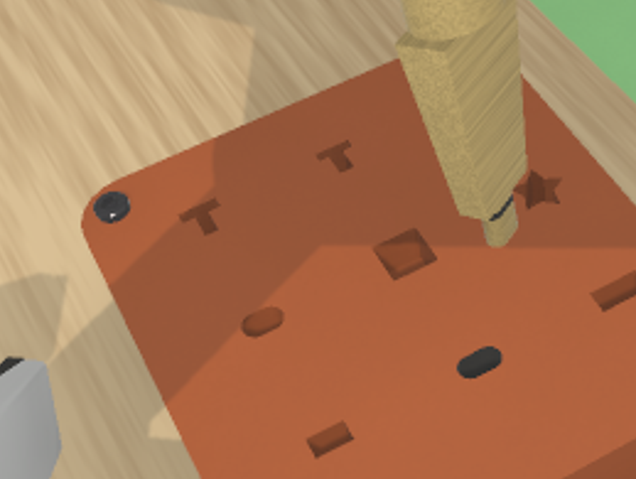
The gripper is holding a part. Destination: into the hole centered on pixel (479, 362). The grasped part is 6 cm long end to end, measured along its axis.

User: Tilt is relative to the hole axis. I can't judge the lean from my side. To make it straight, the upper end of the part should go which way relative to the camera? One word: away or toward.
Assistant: toward
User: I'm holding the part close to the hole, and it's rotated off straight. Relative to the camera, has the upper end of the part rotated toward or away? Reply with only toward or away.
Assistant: away
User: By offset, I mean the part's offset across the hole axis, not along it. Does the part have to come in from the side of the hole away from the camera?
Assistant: Yes
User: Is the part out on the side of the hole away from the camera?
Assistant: Yes
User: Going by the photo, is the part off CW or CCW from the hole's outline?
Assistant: It's off 33° CCW.
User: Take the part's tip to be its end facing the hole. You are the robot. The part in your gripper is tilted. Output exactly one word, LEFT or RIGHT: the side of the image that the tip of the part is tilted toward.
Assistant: RIGHT
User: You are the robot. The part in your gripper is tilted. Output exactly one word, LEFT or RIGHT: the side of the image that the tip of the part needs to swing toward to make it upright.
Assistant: LEFT
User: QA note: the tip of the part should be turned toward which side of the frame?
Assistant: Left
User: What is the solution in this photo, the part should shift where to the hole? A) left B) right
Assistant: A
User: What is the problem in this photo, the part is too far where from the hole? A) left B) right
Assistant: B
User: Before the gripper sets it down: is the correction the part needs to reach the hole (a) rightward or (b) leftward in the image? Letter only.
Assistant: b
